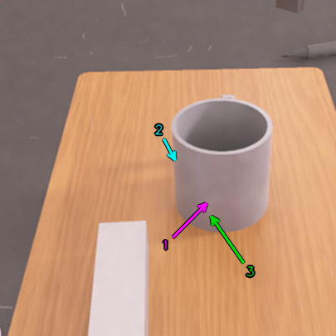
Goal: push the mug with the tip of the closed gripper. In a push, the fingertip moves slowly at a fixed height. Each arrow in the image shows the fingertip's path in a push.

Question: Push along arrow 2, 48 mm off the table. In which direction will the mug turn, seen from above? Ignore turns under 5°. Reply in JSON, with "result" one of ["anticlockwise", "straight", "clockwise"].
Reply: {"result": "anticlockwise"}
